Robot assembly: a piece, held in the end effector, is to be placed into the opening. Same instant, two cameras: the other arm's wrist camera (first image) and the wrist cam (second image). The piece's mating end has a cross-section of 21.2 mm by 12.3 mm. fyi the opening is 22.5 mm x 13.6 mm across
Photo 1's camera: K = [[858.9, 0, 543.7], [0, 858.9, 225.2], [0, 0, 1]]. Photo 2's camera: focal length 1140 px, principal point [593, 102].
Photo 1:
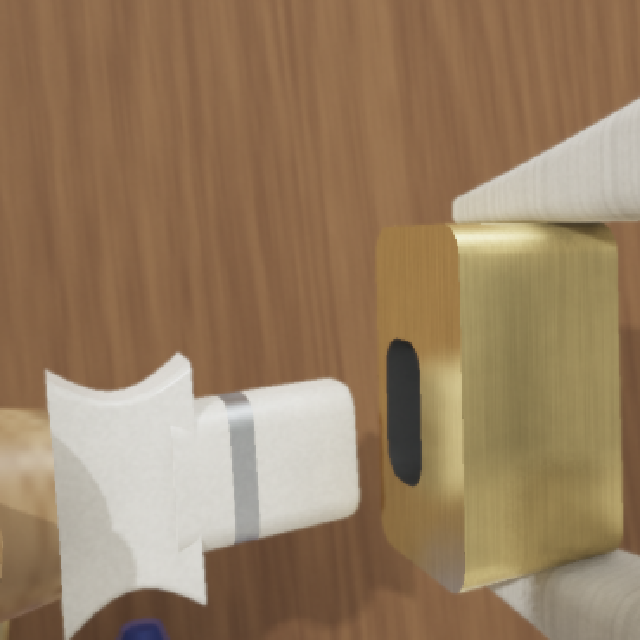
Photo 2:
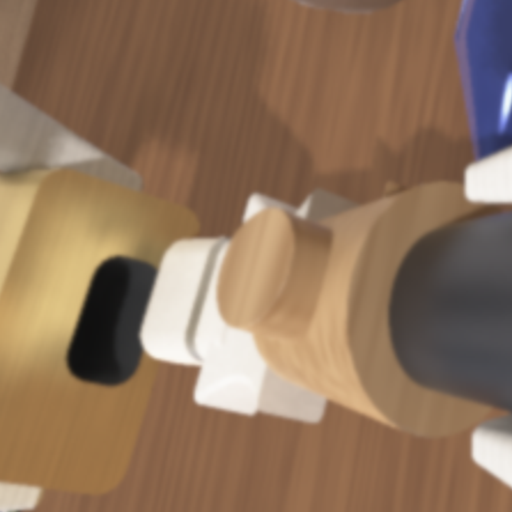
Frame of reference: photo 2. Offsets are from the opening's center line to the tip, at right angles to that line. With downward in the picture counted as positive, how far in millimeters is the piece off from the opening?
-4.8 mm

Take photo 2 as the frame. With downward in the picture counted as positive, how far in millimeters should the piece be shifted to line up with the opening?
+4.8 mm

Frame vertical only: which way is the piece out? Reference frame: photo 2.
Toward the top

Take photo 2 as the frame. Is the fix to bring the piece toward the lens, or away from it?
Toward the lens, 7.8 mm.

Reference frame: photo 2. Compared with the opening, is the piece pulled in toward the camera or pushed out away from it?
Pushed out

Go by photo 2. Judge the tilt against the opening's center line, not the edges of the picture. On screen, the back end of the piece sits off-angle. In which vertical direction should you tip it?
Down

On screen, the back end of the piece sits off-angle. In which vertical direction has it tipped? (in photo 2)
Up

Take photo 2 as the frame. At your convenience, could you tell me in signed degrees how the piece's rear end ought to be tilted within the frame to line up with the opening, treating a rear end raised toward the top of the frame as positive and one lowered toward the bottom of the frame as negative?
-3°
